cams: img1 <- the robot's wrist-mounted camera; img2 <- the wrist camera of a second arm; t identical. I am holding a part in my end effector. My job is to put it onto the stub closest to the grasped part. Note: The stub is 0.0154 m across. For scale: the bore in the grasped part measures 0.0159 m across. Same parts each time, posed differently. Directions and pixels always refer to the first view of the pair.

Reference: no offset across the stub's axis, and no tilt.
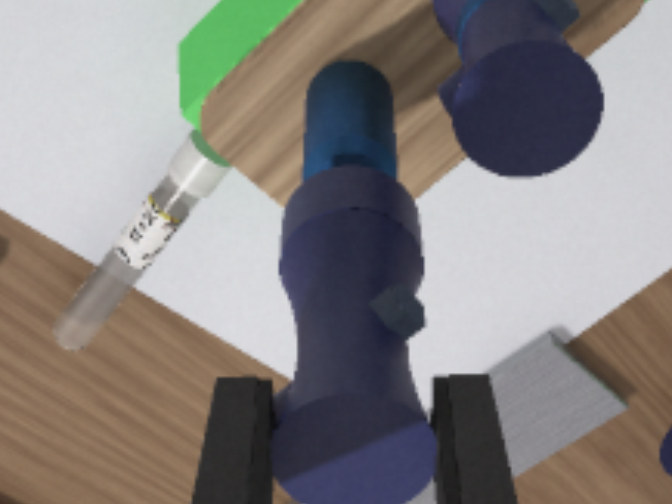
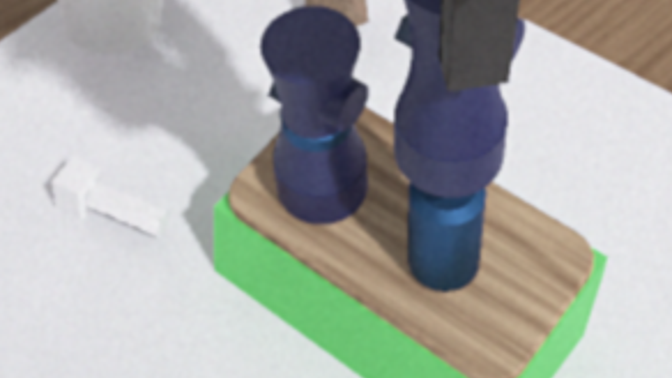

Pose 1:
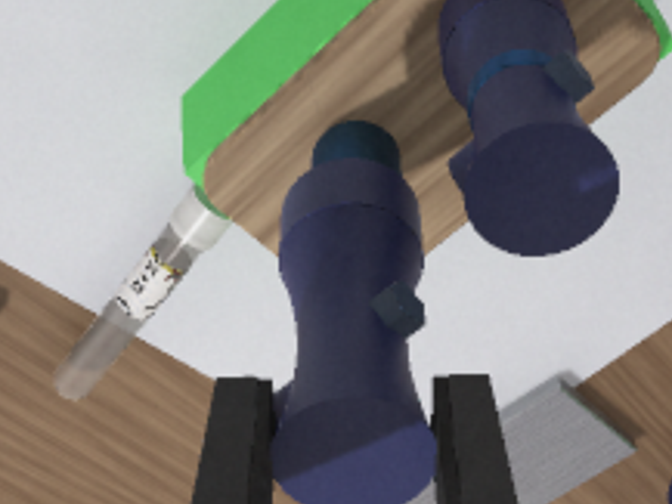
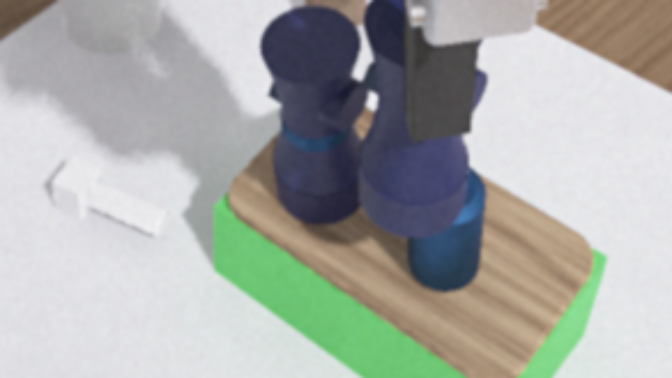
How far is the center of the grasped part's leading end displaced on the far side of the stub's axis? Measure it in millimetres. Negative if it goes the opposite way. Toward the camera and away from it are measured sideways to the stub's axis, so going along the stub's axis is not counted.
-7.3

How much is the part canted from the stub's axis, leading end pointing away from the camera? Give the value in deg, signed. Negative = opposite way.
-2.0

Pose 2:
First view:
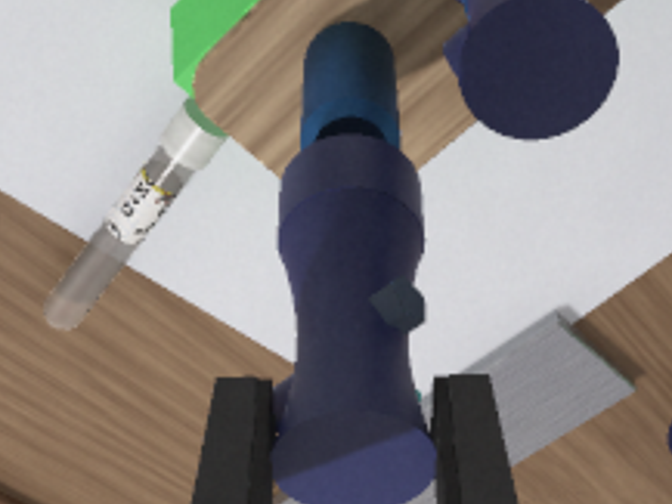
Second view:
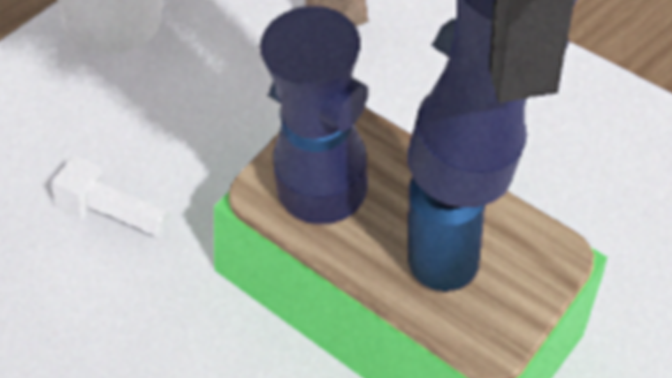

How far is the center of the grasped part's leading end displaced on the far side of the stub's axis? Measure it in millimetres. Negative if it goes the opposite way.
2.3

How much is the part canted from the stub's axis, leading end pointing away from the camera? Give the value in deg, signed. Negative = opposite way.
-8.2

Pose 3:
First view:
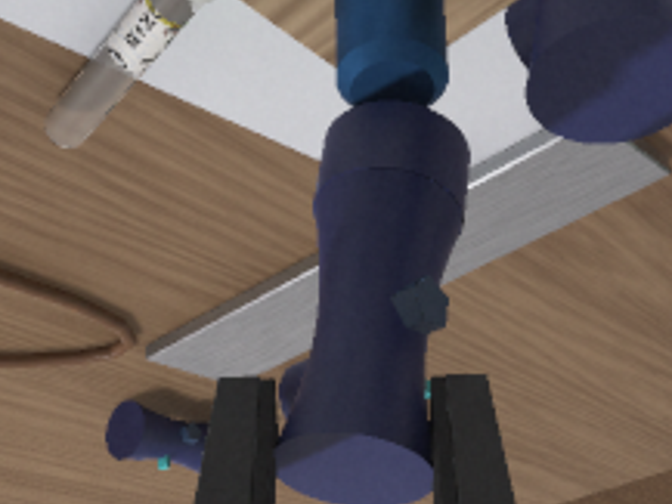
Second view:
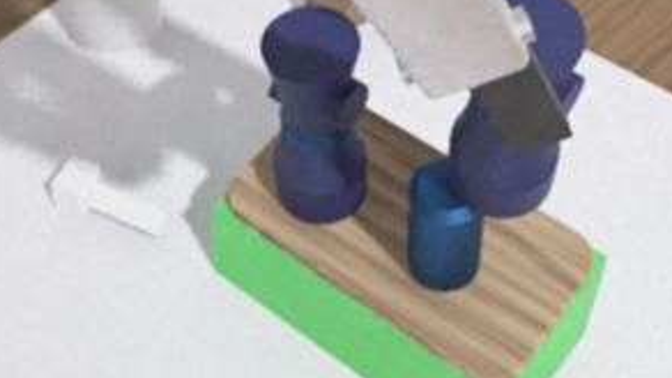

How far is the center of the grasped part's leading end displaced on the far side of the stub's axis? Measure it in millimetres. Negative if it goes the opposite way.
10.7

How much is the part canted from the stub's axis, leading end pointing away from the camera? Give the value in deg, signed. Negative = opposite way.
1.4

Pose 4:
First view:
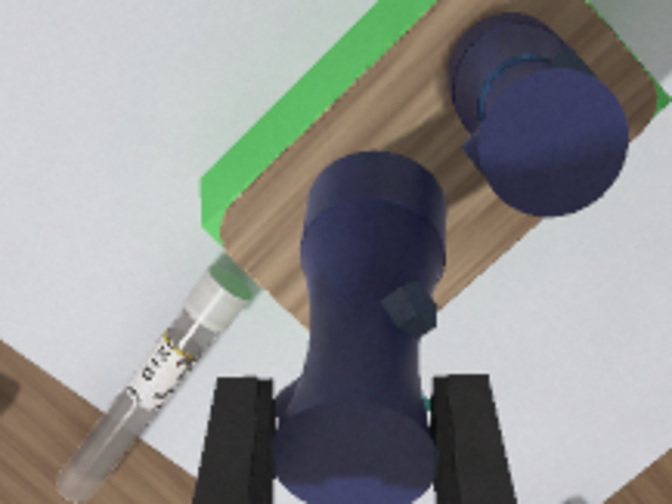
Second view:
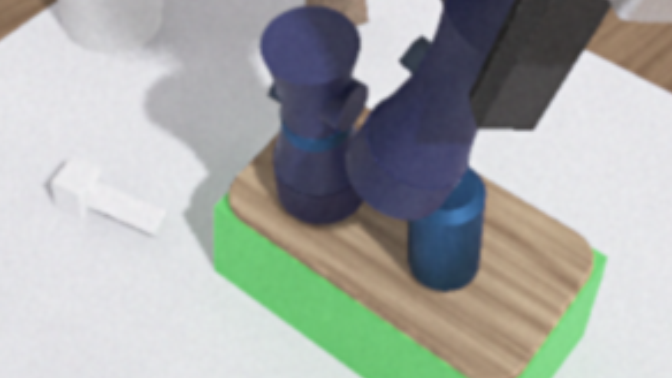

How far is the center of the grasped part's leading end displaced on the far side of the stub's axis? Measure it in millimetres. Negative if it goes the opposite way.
-9.9

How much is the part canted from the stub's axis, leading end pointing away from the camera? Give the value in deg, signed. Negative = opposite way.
-19.1
